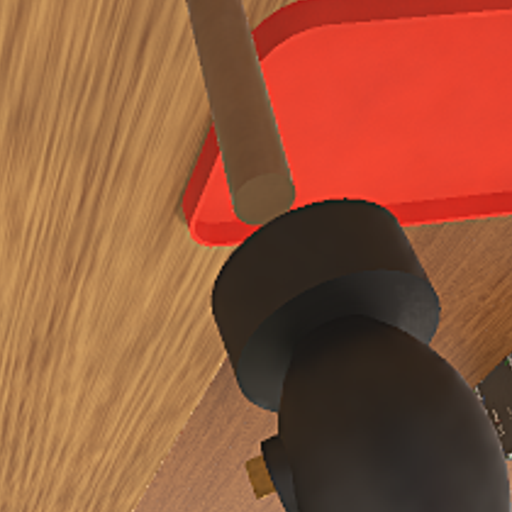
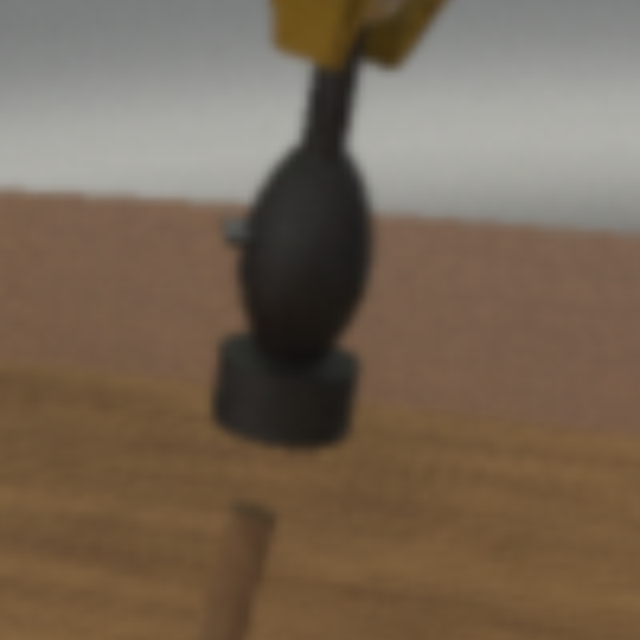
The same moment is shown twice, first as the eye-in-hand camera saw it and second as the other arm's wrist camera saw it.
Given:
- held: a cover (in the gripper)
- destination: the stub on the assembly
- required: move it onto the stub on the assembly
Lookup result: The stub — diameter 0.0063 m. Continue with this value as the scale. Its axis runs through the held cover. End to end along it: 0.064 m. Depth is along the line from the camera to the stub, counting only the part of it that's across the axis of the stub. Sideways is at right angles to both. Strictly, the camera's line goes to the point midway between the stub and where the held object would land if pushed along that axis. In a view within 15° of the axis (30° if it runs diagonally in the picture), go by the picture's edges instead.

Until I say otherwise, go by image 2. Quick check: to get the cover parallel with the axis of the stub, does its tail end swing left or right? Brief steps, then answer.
Leading end at (279, 423)
30 mm back along its center line: (315, 198)
If it were straight, that would be at (339, 198)
The difference has a component of 23.0 px left
At about 8.08 px/mm, that's 23.0 / 8.08 = 2.8 mm
Its tail end leans asin(2.8 / 30) = 5° that way, so its leading end points right
Answer: Right

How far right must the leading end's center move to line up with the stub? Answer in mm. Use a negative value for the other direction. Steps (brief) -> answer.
Leading end at (279, 423), stub at (253, 511)
Gap along the axis ≈ 12.9 mm
Pushed straight on, it lands at (255, 516)
Its miss has a component of 3.2 px right
Scale that way ≈ 7.69 px/mm
Offset = 3.2 / 7.69 = 0.4 mm
Answer: -0.4

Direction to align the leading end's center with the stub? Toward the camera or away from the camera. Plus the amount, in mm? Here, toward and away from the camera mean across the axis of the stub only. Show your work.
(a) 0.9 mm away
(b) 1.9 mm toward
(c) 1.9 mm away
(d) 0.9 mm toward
Image 2: leading end at (279, 423), stub at (253, 511)
Image 1: leading end at (305, 275), stub at (264, 200)
Let g be the gap along the axis, d the offset away from image 2's camera, and s the offset to the right in image 2
s ≈ 0.4 mm
In image 2 it looks 11.7 mm out along the axis: 0.95 g + 0.3 d = 11.7
In image 1 it looks 1.9 mm across the axis (right is positive): -1.0 d = 1.9
Solving: g = 12.9 mm, d = -1.9 mm
Answer: c
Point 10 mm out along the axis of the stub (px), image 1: (280, 265)
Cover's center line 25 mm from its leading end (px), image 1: (397, 486)
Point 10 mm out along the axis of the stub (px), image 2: (272, 439)
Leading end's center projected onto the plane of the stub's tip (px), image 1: (282, 190)
